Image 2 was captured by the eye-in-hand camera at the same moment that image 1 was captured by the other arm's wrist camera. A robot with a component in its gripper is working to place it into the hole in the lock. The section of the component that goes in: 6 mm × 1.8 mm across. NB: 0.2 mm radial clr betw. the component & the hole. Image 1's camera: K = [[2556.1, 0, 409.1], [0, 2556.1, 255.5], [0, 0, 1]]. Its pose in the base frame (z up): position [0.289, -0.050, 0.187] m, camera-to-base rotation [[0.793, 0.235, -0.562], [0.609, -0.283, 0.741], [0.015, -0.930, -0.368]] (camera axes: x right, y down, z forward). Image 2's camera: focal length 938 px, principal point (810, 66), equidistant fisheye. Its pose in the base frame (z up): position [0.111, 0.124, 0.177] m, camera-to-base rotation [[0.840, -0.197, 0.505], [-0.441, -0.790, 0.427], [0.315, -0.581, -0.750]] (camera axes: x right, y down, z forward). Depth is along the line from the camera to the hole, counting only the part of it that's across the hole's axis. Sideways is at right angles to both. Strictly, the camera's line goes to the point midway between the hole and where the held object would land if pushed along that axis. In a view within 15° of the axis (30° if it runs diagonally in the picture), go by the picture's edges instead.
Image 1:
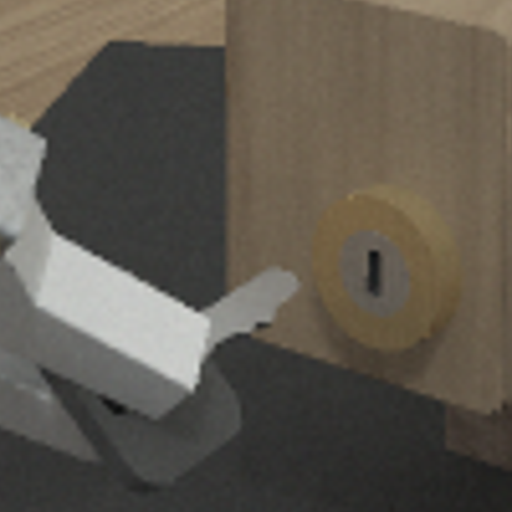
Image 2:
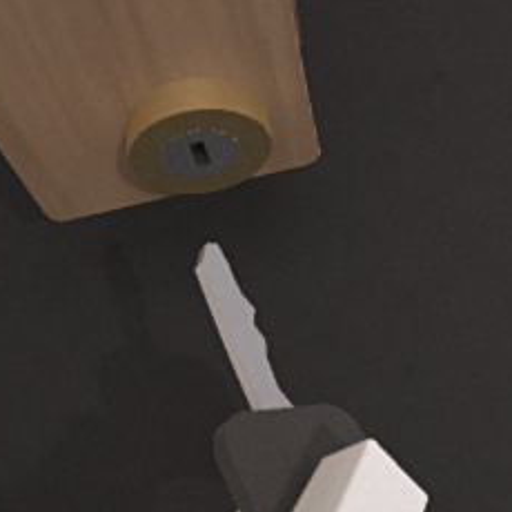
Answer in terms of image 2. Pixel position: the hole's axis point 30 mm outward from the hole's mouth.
(236, 351)

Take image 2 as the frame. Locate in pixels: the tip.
(208, 247)

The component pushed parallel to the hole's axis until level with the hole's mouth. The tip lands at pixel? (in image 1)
(372, 245)

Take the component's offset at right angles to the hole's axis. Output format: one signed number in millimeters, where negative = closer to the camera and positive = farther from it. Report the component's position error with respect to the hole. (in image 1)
-1.8

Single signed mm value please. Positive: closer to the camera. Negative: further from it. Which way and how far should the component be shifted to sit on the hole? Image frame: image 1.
-1.8

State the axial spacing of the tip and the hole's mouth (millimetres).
16.7 mm

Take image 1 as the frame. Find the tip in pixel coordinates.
(292, 282)

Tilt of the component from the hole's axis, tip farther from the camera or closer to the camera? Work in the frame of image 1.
Farther

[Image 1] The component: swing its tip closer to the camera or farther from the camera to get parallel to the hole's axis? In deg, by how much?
Closer, 8 degrees

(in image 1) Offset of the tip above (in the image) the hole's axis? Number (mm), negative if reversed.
+3.4

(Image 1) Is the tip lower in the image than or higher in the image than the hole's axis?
Higher

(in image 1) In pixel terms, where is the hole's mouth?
(374, 273)

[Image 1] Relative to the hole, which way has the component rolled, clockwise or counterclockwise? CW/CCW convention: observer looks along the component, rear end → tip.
Counterclockwise

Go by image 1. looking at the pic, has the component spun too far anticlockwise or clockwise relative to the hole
anticlockwise

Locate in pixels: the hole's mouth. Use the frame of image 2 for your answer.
(200, 154)

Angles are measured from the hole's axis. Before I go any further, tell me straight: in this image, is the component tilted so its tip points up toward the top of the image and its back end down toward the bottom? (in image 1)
Yes

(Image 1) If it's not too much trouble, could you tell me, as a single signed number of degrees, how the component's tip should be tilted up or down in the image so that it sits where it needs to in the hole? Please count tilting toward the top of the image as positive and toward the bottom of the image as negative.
-6°

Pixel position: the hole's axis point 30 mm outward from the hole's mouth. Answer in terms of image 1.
(226, 342)

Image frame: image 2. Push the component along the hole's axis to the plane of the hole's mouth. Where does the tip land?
(192, 140)

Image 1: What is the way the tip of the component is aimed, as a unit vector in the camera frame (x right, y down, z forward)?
[0.46, -0.32, 0.83]

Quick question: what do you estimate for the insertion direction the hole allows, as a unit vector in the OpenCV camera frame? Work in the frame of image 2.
[-0.44, -0.79, 0.43]
